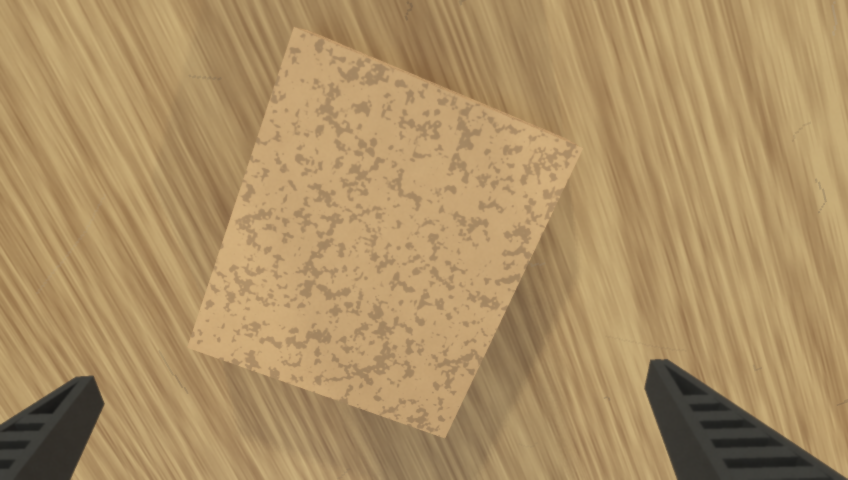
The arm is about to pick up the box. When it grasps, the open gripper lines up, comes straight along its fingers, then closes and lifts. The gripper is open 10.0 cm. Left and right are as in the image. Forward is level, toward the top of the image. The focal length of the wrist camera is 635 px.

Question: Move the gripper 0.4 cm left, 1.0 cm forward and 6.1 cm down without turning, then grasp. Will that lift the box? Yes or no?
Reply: Yes
